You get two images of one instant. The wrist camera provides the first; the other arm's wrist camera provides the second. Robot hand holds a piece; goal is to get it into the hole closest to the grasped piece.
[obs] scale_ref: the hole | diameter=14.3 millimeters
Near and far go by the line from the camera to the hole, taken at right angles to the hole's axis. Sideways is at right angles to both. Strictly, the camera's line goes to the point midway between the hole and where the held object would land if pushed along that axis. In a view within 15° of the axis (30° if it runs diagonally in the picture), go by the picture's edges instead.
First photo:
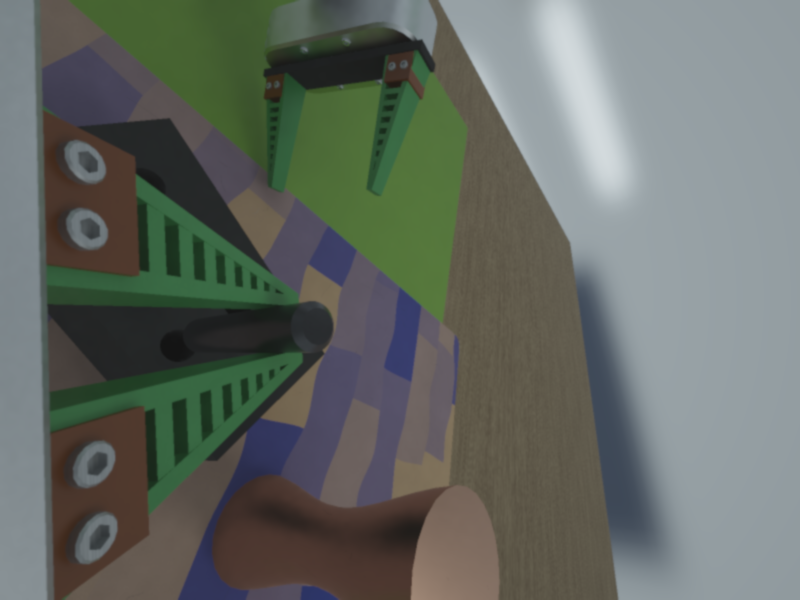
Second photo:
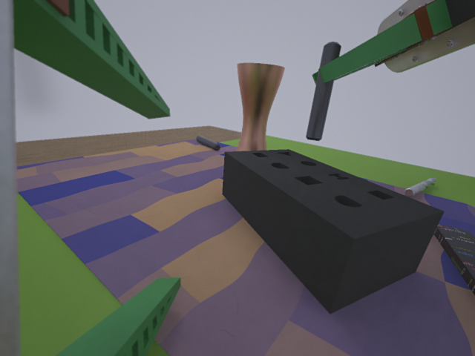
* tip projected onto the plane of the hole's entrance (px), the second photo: (308, 163)
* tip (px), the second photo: (313, 140)
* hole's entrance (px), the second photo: (308, 163)
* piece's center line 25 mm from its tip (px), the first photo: (228, 333)
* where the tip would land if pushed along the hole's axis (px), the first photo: (179, 345)
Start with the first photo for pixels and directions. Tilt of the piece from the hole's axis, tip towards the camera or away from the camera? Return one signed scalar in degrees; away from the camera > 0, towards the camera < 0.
5.6
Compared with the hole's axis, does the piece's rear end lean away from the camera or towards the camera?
towards
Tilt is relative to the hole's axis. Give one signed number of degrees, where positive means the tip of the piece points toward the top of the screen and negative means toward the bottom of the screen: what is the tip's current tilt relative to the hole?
7.5
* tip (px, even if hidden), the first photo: (200, 335)
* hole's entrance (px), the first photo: (178, 345)
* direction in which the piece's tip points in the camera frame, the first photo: [-0.76, 0.10, 0.64]
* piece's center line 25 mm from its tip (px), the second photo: (319, 110)
